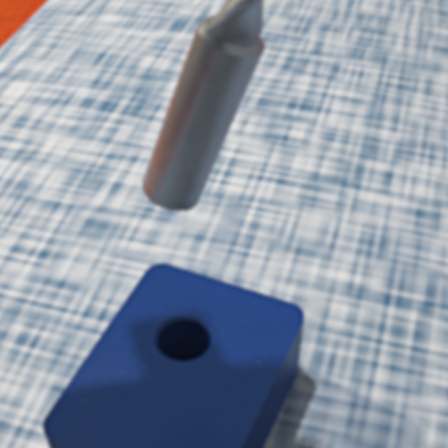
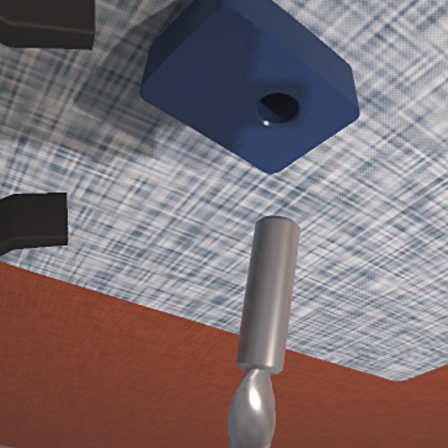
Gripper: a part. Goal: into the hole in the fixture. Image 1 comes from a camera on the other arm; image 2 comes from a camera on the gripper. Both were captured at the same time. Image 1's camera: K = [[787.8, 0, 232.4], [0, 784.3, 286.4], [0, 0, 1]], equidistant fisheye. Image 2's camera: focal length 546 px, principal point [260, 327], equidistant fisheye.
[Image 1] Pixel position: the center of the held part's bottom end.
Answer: [169, 194]
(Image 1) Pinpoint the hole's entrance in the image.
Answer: [184, 337]
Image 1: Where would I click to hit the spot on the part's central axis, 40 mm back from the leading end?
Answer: [236, 24]
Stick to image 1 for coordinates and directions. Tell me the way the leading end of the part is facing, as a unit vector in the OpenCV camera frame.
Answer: [-0.32, 0.62, 0.71]
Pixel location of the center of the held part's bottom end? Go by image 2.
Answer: [278, 222]
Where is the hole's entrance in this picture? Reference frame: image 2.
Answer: [277, 110]
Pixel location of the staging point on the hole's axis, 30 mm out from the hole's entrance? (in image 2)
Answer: [279, 180]
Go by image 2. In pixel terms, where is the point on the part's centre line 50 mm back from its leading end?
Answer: [251, 416]
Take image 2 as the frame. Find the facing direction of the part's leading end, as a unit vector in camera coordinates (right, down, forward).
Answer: [0.14, -0.98, 0.16]
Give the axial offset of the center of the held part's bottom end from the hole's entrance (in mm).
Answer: 45.8 mm
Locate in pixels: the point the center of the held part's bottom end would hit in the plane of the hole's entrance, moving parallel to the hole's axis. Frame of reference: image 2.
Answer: [275, 107]
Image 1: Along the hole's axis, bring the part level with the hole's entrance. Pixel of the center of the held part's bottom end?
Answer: [179, 341]
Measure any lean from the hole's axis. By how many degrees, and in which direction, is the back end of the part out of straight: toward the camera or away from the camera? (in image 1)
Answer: 4°, toward the camera
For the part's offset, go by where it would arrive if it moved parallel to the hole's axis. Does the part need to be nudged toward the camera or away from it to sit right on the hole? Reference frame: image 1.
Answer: Away from it
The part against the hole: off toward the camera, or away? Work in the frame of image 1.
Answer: toward the camera
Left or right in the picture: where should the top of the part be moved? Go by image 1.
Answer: Left
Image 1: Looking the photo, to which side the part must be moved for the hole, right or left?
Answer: Right
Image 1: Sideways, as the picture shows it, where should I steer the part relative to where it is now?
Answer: Further right
